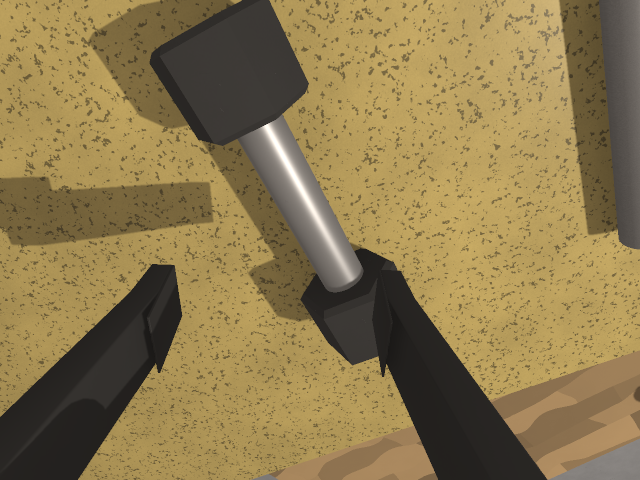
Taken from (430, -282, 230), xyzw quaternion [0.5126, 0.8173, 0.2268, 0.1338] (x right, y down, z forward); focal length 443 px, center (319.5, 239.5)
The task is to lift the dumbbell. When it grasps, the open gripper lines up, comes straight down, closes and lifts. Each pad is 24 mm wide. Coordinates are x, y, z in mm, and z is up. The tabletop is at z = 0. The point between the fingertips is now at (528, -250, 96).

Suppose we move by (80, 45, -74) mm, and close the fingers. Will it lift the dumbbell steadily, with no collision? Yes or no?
No

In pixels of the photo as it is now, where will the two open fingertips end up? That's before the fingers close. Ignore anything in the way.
(243, 336) and (361, 338)

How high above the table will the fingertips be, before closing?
22 mm
